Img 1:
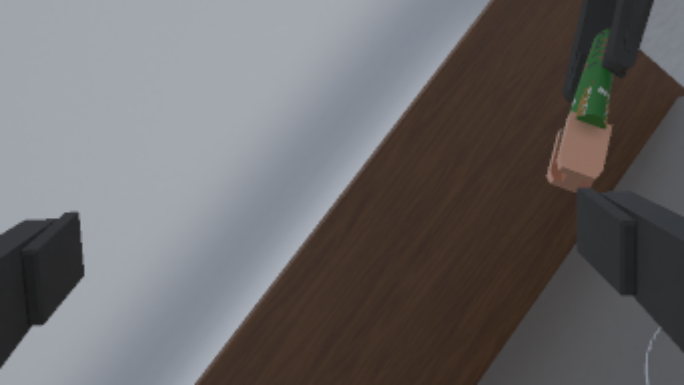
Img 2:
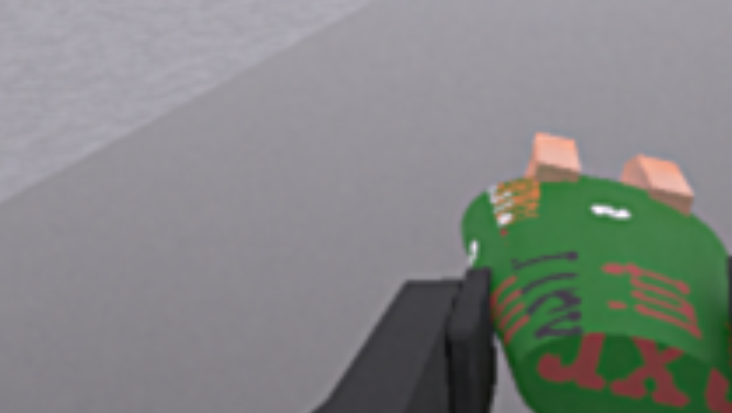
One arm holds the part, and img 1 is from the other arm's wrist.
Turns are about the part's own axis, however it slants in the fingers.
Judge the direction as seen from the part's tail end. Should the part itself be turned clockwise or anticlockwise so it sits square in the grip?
anticlockwise

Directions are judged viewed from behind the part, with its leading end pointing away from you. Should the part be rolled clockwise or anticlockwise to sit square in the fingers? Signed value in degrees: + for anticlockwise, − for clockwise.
16

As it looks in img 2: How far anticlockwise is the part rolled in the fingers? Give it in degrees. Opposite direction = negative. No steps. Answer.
-16

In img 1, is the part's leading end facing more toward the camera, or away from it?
toward
